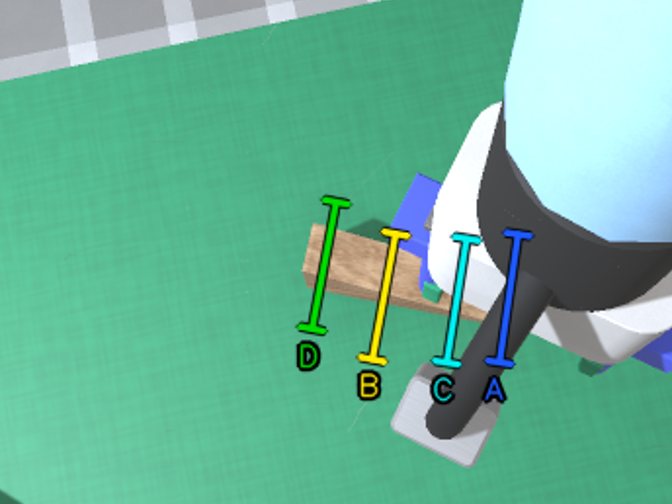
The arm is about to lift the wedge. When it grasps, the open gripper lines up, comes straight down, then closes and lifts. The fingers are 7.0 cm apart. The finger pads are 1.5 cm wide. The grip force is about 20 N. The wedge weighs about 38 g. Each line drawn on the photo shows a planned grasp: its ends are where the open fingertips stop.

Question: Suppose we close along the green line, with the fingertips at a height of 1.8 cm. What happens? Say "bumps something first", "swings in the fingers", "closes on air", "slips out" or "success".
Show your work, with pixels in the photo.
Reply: Open fingertips: [312, 328] and [336, 202]
Way in: clear.
The fingers overlap it by 2.1 cm from their tips.
Width at the pads: 2.5 cm
Once gripped, the pads press on it head-on.
Weight: about 38 g
Center of mass: [385, 274], 3.3 cm horizontally from the middle of where it's gripped
The pads can hold that.
Answer: success
